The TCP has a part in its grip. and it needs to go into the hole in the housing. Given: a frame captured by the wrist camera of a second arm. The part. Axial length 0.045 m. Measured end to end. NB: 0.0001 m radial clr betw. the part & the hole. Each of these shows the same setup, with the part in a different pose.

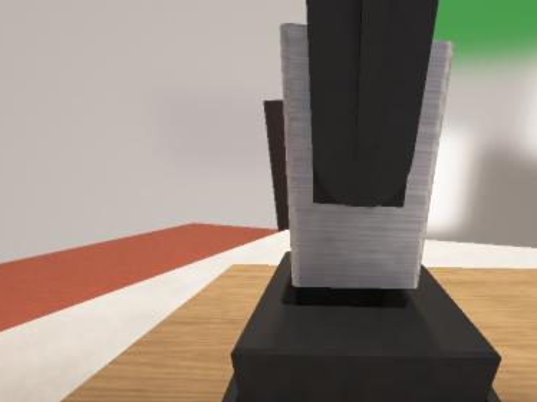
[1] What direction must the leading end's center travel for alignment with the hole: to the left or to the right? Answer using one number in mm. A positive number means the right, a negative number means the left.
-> -2

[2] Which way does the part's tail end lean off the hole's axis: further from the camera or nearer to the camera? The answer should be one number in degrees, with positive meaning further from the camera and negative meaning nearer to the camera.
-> 4

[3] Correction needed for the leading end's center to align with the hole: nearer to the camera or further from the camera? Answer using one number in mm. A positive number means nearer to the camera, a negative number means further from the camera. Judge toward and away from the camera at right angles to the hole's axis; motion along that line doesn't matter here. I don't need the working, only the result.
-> 1

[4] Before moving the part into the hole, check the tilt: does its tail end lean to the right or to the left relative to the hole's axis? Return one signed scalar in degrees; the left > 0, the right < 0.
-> 0
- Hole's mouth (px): [343, 283]

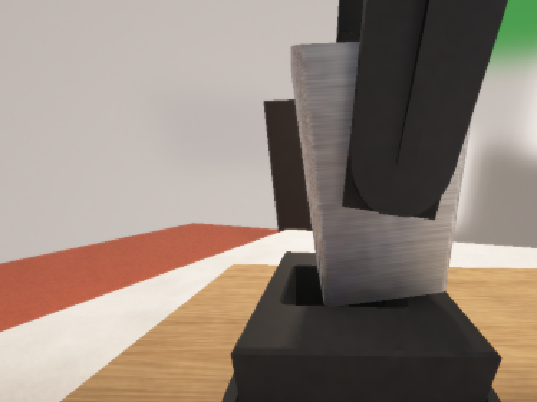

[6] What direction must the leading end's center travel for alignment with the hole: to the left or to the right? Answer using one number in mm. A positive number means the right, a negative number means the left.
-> -8

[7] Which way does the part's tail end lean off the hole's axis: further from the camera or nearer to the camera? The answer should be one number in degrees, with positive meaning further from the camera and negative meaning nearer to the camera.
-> -7

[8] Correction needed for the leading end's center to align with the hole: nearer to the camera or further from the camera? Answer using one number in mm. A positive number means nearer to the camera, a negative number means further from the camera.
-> 1

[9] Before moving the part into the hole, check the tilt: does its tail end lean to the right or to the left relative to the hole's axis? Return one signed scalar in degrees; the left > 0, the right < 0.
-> 6
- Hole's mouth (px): [343, 283]

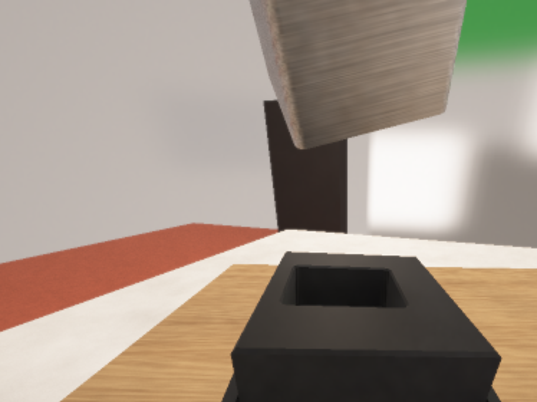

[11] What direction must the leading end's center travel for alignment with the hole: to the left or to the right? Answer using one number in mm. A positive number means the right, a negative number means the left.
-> 0

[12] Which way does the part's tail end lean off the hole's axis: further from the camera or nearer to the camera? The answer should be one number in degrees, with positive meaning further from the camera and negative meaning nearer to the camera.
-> -34

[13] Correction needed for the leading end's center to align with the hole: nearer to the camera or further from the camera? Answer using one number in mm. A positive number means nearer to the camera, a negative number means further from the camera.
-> 0

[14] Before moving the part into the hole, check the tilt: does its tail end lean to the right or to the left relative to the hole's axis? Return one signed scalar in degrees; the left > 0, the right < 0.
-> 7
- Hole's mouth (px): [343, 283]

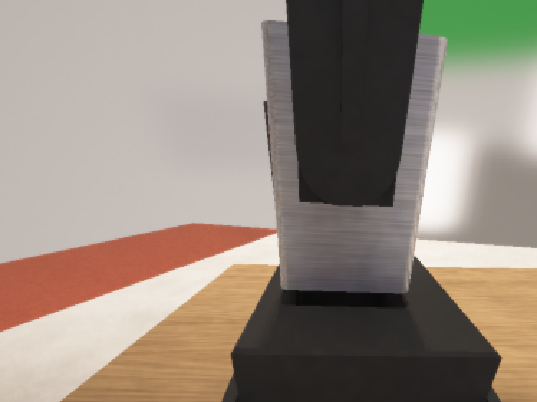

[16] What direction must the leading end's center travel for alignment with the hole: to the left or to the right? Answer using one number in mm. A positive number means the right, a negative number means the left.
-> 0

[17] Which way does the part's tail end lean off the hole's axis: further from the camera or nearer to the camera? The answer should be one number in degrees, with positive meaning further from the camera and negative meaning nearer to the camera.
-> 0

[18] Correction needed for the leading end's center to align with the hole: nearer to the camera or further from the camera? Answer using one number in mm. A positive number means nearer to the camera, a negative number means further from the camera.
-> 0

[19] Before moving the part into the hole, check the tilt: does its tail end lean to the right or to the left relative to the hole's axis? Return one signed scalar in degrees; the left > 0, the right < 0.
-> 0
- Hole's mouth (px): [343, 283]

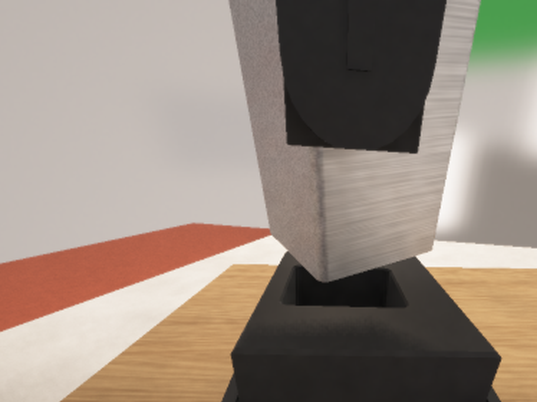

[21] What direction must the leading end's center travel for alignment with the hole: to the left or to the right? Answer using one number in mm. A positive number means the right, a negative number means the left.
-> -1

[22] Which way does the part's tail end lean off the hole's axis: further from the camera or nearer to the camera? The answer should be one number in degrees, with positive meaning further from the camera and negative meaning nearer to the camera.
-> -11

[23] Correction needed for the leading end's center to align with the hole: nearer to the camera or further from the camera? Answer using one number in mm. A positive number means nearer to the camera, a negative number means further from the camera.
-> -4

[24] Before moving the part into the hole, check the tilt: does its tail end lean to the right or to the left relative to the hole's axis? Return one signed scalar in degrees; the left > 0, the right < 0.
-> 3
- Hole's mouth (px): [343, 283]

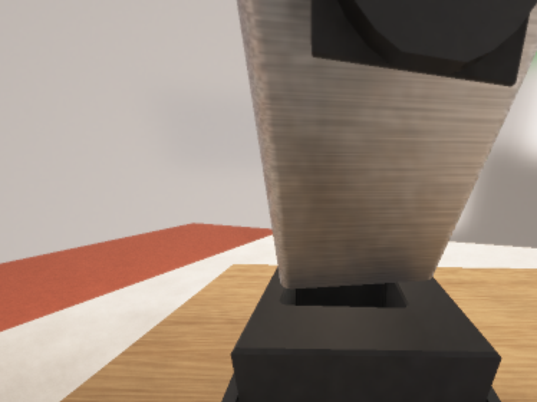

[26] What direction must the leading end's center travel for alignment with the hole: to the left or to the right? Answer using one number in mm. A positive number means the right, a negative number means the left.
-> -1

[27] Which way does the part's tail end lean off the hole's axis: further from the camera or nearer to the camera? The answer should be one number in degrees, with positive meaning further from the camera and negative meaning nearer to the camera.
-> -27

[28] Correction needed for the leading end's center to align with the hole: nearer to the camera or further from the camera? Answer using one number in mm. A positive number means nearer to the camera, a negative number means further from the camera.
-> -13

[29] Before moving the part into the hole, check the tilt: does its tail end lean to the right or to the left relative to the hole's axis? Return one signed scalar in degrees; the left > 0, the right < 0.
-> -3
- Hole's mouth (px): [343, 283]

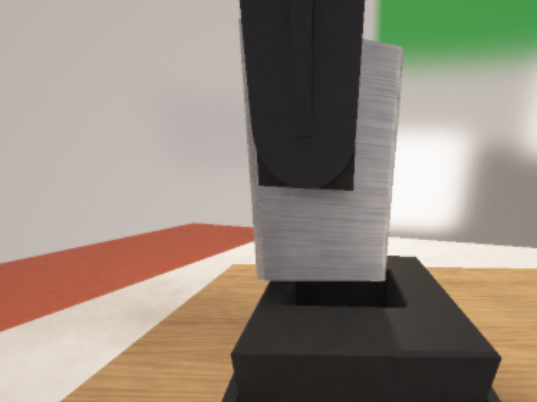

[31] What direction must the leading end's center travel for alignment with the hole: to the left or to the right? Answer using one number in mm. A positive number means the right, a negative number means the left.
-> 7

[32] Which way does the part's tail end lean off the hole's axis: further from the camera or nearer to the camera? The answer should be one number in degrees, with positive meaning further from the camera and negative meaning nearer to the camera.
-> 10

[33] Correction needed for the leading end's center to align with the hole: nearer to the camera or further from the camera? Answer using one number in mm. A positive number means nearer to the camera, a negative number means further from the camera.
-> 1
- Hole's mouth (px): [343, 283]
